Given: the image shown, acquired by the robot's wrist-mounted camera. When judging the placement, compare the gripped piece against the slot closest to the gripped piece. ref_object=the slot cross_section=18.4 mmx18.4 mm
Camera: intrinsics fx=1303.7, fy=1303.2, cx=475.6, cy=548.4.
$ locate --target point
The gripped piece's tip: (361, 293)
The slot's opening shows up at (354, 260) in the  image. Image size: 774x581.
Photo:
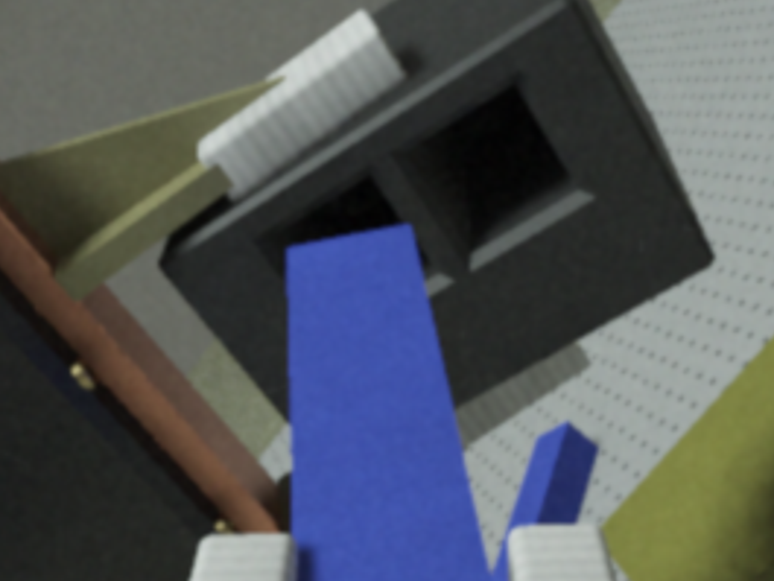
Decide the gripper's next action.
Swing the gripped piece's rear end 5 deg left and 2 deg farther from the camera, pivoting on its tip. Twist it 23 deg counterclockwise, as seen from its rear end. Shift the gripped piece 1.5 mm left and 1.1 mm farther from the camera. Then guide it straight in.
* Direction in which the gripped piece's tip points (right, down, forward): [-0.12, -0.57, 0.81]
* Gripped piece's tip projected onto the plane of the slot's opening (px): (364, 255)
